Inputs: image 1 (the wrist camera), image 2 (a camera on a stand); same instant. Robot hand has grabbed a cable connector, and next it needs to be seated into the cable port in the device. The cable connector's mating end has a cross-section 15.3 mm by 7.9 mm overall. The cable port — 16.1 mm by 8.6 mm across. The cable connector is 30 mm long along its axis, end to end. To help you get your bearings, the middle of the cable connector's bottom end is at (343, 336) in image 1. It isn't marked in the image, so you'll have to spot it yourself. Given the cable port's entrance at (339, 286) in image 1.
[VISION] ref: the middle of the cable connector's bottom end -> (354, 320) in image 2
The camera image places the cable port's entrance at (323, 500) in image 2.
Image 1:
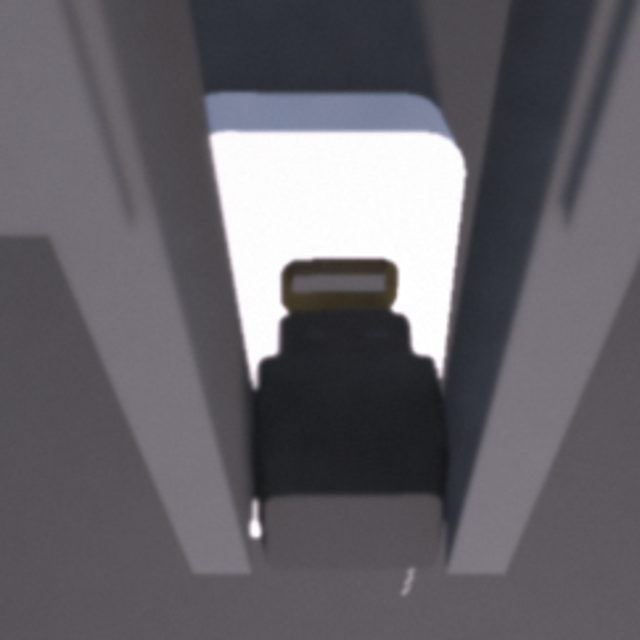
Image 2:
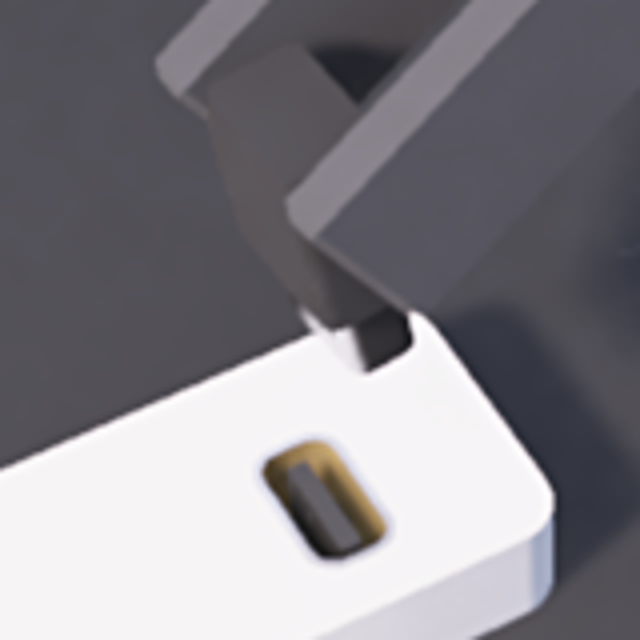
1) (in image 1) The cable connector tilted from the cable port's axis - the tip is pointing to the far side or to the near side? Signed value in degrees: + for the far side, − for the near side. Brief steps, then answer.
If it were straight, the cable connector would be seen about 32° from end-on
It's seen about 38° from end-on
Its tail end leans 38 - 32 = 6° to the far side, so its tip points to the near side
=> -6

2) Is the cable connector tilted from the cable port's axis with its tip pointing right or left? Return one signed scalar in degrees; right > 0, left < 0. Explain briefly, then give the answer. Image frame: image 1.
Tip at (343, 336)
30 mm back along its center line: (352, 531)
If it were straight, that would be at (381, 504)
The difference has a component of 34.3 px left
At about 10.58 px/mm, that's 34.3 / 10.58 = 3.2 mm
Its tail end leans asin(3.2 / 30) = 6° that way, so its tip points right
=> 6

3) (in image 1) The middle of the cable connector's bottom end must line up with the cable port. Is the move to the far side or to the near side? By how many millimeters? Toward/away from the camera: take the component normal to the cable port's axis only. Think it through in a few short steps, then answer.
Image 1: tip at (343, 336), cable port at (339, 286)
Image 2: tip at (354, 320), cable port at (323, 500)
Let g be the gap along the axis, d the offset away from image 1's camera, and s the offset to the right in image 1
s ≈ -0.9 mm
In image 1 it looks 5.6 mm out along the axis: 0.5 g + 0.87 d = 5.6
In image 2 it looks 17.6 mm out along the axis: 0.61 g - 0.48 d - 0.63 s = 17.6
Solving: g = 22.7 mm, d = -6.6 mm
=> 6.6 mm to the far side

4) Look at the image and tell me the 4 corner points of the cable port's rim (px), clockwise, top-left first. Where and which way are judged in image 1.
(279, 257), (402, 256), (397, 314), (278, 315)

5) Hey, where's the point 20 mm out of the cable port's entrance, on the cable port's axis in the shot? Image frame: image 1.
(358, 368)

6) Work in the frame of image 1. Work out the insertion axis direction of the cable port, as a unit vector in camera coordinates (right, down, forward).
[-0.12, -0.61, 0.78]

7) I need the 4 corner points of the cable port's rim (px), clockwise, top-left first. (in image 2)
(250, 464), (324, 431), (397, 536), (323, 571)

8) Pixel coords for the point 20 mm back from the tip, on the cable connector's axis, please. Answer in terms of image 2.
(313, 186)

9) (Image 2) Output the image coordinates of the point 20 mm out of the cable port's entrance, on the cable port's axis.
(311, 379)

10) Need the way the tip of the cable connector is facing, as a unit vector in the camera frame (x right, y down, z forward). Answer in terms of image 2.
[0.09, 0.63, 0.77]

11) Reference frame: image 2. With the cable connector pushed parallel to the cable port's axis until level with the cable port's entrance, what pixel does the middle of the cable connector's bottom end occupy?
(365, 460)

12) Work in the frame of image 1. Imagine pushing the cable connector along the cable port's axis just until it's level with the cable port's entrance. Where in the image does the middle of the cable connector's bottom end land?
(323, 243)

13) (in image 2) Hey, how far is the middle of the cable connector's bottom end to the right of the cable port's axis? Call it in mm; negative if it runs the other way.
4.7

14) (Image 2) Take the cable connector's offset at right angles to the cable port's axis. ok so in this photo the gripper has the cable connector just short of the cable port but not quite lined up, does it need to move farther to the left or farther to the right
farther to the left

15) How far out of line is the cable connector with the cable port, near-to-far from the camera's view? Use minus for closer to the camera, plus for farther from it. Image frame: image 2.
+4.8 mm
